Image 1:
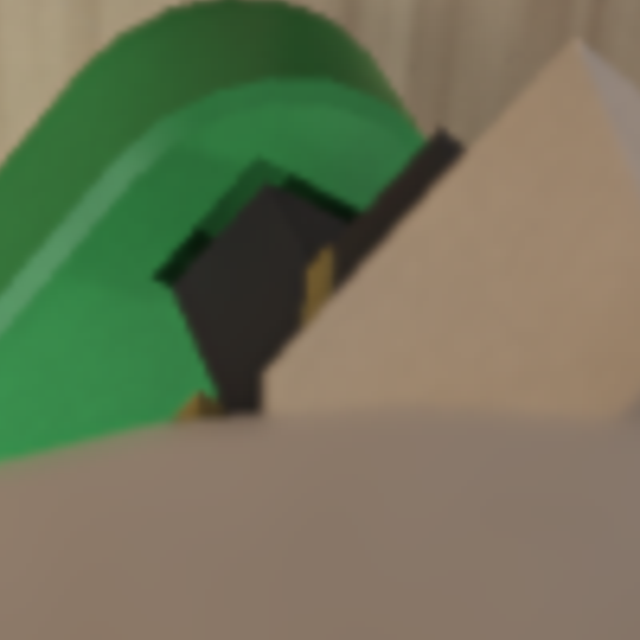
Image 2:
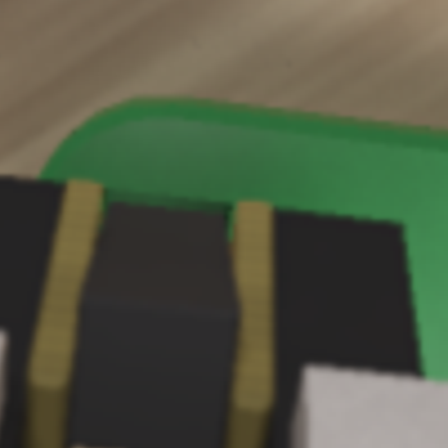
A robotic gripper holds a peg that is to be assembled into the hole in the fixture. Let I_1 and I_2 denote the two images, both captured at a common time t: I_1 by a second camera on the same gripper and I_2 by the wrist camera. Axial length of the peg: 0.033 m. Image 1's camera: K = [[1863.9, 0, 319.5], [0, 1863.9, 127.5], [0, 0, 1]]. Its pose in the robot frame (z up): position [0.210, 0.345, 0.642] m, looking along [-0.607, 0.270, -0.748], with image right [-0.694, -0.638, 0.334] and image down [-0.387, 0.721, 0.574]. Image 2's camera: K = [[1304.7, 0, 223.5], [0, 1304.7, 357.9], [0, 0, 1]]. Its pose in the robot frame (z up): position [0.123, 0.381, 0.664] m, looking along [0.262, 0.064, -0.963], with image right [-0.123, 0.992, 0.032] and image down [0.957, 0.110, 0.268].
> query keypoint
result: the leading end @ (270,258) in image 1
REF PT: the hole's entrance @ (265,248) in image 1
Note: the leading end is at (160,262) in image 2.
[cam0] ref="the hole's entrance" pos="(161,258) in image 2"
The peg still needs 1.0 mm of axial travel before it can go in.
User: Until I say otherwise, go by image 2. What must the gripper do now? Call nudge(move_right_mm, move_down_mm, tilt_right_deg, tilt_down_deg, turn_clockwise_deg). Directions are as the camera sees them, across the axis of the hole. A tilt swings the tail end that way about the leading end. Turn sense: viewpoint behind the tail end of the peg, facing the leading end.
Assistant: nudge(0.0, -0.1, 0, 0, 0)
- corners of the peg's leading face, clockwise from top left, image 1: (264,177), (369,231), (276,334), (168,285)
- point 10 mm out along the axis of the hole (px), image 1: (321,361)
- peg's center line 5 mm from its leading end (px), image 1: (298,313)
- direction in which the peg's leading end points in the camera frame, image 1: [-0.33, -0.57, 0.75]
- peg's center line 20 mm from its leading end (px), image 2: (156,325)
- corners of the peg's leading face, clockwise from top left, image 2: (110,199), (223,213), (210,323), (98,310)
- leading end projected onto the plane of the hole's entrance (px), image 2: (160,259)
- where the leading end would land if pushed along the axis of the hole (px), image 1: (264,247)
